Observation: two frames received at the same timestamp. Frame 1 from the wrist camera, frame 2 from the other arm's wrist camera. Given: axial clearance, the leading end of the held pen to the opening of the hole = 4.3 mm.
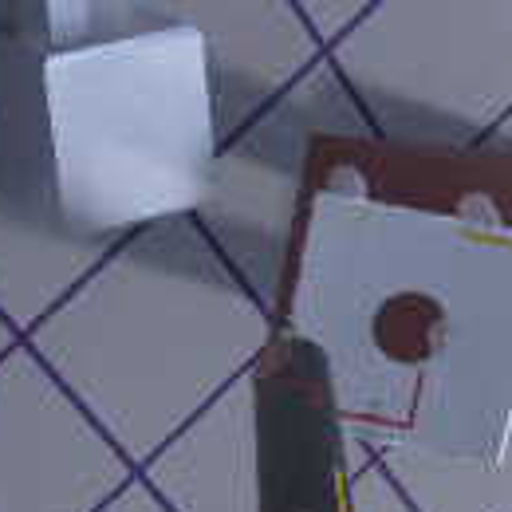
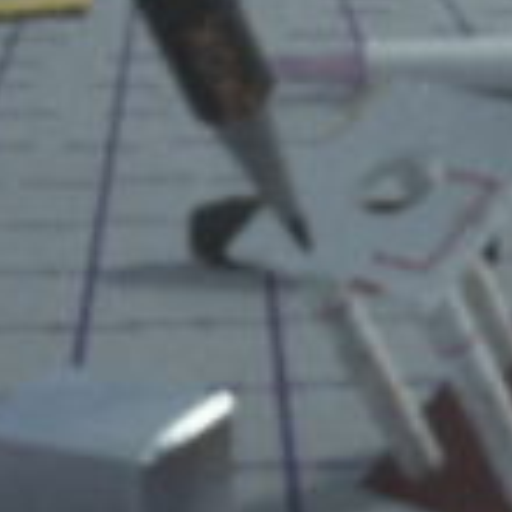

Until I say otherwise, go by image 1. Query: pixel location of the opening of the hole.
(410, 330)
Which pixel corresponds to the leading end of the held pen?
(287, 325)
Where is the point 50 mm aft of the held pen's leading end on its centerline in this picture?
(301, 462)
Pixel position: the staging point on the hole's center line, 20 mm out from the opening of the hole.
(418, 373)
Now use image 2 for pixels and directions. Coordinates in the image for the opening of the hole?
(397, 181)
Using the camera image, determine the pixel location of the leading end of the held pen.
(308, 250)
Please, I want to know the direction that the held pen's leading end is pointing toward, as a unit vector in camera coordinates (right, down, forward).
[0.31, 0.68, 0.67]
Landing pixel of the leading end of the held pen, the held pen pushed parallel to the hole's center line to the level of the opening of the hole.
(324, 279)
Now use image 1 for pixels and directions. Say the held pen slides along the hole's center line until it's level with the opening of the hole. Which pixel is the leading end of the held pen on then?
(287, 317)
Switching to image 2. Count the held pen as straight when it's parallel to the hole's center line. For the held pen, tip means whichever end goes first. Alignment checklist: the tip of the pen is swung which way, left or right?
left
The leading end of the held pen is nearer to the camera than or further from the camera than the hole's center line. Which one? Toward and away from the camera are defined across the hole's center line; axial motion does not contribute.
Nearer
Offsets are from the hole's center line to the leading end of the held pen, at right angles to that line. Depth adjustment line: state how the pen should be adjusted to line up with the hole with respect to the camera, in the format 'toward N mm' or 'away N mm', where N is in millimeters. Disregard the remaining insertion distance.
away 9.5 mm
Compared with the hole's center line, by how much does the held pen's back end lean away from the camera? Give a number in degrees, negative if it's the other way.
+0.4
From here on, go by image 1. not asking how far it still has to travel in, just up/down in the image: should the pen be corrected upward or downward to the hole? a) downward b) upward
a
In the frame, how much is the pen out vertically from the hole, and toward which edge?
1.6 mm, toward the top edge
